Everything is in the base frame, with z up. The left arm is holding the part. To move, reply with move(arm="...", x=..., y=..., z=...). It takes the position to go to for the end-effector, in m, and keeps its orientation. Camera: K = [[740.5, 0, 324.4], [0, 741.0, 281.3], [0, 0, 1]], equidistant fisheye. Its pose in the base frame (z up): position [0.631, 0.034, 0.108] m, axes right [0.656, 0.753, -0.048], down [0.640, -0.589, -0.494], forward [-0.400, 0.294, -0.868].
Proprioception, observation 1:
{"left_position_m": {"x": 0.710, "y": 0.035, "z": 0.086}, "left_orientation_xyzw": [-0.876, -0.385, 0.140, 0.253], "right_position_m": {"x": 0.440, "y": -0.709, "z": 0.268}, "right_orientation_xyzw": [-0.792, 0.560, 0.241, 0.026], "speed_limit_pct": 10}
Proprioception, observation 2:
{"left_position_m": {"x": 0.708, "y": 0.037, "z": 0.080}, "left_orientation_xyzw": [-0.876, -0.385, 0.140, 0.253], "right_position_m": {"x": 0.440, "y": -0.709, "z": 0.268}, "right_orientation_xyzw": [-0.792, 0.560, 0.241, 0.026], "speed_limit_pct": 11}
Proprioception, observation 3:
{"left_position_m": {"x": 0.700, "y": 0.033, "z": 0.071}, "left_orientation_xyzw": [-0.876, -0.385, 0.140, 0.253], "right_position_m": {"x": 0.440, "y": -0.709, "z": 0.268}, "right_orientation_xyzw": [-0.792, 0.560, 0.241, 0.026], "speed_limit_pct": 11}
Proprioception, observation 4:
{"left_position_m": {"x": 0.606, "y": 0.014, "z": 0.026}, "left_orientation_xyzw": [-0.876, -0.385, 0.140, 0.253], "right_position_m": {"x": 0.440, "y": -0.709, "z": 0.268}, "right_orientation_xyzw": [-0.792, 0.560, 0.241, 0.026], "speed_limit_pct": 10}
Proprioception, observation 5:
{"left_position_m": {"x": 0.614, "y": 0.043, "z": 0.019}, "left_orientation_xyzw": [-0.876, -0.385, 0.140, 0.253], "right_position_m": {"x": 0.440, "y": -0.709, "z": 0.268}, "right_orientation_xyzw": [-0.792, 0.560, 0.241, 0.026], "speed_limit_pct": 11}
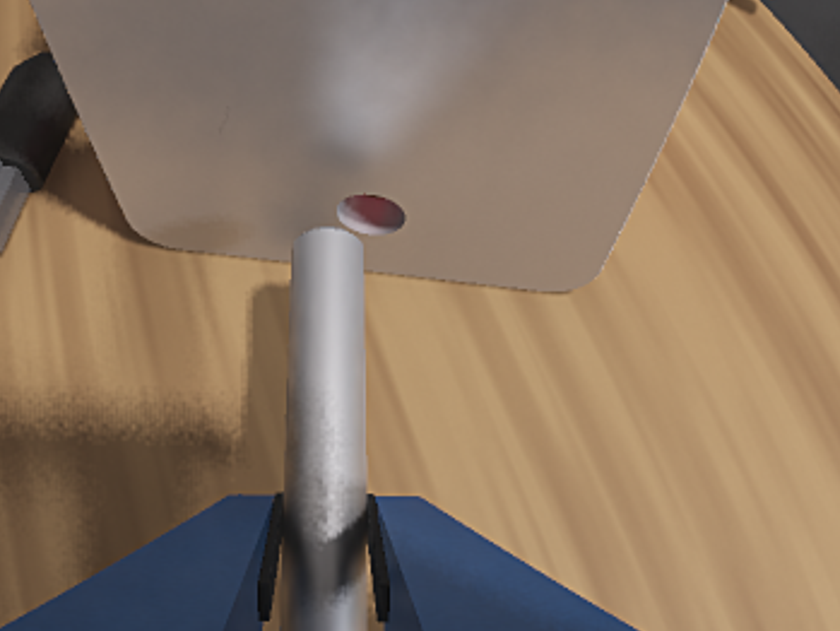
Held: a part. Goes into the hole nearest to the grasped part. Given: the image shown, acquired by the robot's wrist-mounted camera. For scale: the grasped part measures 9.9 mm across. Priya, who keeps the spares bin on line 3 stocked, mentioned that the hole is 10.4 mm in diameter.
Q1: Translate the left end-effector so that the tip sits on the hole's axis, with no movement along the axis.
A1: move(arm="left", x=0.618, y=0.046, z=0.015)

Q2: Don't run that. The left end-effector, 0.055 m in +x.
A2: move(arm="left", x=0.669, y=0.043, z=0.019)
